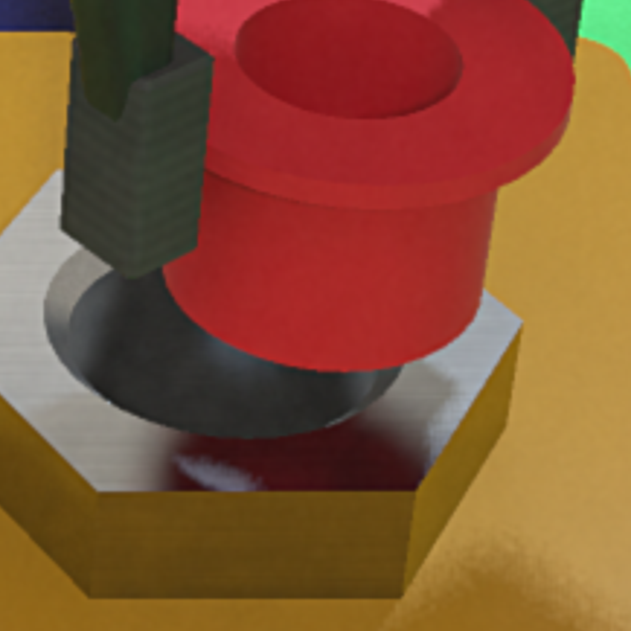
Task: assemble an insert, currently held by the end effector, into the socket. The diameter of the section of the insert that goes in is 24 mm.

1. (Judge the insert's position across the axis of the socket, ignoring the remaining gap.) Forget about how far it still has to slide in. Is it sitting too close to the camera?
Yes
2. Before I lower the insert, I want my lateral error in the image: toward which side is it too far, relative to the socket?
The right.
